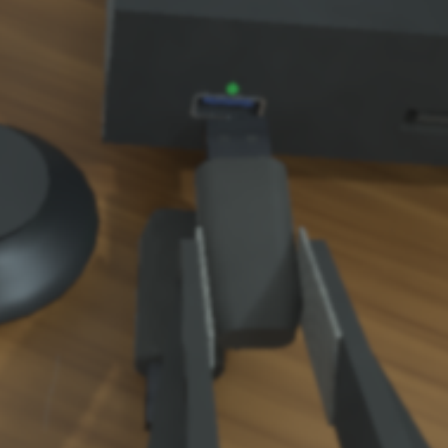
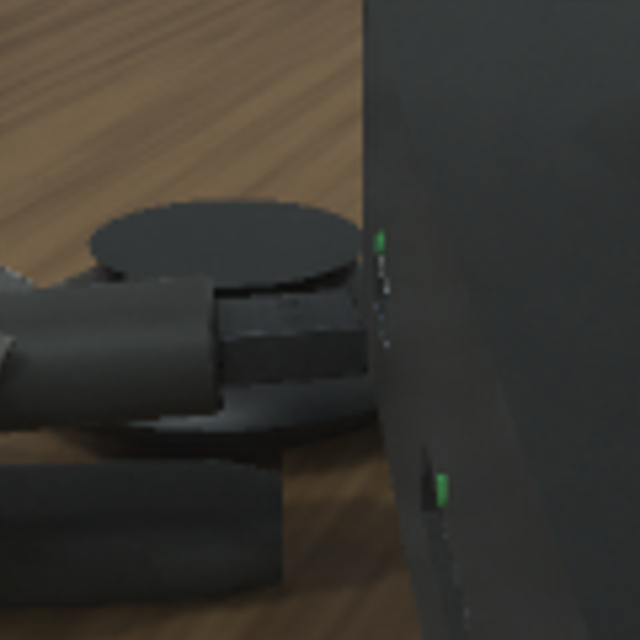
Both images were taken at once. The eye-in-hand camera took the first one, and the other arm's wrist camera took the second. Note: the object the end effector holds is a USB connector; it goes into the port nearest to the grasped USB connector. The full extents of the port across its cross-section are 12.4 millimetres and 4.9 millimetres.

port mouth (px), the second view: x=382, y=301
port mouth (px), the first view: x=227, y=107
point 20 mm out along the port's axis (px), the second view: x=146, y=307
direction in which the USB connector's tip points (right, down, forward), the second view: [0.98, -0.09, 0.18]
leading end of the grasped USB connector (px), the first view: x=234, y=123
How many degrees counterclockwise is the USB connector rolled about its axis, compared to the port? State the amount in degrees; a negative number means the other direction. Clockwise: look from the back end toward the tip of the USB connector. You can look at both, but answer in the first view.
6
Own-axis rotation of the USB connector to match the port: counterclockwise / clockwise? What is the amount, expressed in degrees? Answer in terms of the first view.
6° clockwise
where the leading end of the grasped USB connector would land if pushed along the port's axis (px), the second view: x=384, y=330
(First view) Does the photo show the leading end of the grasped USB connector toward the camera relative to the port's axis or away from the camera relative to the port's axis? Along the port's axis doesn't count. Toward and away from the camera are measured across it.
away
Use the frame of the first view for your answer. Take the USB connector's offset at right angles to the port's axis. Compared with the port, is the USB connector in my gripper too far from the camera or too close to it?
It's too far from the camera.
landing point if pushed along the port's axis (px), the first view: x=234, y=115
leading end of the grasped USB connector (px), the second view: x=358, y=330
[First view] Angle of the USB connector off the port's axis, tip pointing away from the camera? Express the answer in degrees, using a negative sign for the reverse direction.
-3
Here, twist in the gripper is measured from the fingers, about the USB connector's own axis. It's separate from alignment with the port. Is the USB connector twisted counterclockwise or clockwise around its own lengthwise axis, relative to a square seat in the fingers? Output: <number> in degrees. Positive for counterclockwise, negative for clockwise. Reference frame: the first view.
0
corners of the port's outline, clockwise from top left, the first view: x=197, y=96, x=261, y=100, x=257, y=118, x=194, y=114
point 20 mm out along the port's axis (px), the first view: x=233, y=186
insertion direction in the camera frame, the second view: [0.98, -0.03, 0.17]
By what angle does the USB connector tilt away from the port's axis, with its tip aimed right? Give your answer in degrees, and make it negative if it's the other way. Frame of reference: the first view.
-1
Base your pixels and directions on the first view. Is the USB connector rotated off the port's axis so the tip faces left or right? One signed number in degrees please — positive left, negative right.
1
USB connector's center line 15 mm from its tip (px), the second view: x=181, y=345
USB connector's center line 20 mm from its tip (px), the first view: x=243, y=207
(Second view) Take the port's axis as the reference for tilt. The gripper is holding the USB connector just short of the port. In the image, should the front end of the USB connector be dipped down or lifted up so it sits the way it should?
down
